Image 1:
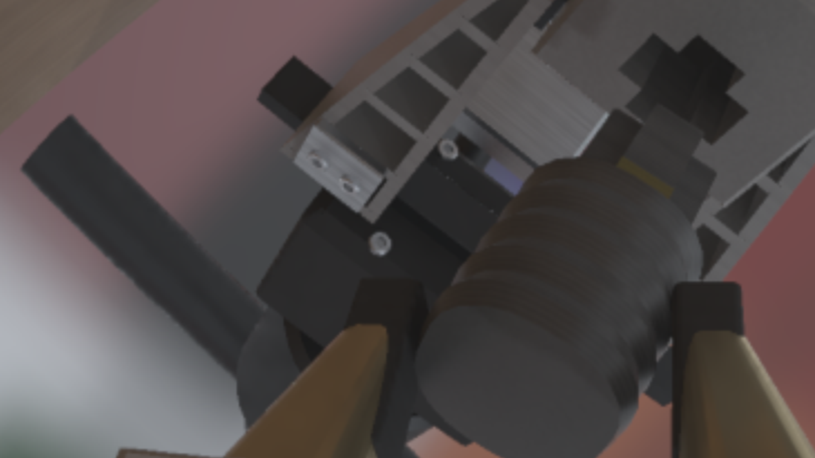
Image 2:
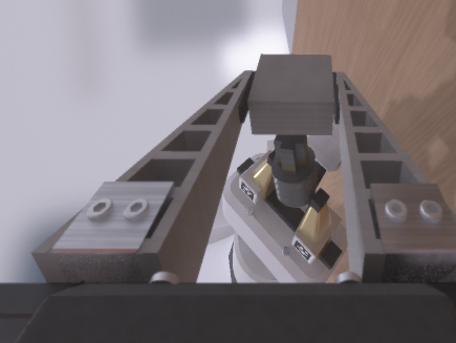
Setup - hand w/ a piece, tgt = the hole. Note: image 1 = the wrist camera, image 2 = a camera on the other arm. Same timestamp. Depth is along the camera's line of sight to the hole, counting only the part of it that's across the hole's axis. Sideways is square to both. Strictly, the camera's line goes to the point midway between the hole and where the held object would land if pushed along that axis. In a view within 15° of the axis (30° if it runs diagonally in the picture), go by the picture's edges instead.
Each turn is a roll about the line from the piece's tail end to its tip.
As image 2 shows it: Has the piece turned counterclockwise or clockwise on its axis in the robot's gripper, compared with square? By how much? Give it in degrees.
28.1° counterclockwise
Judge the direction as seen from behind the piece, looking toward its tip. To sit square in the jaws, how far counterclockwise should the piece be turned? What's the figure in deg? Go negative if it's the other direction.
28.1
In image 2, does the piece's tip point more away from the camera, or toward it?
Toward
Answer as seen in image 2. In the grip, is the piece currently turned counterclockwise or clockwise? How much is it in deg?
28.1° counterclockwise
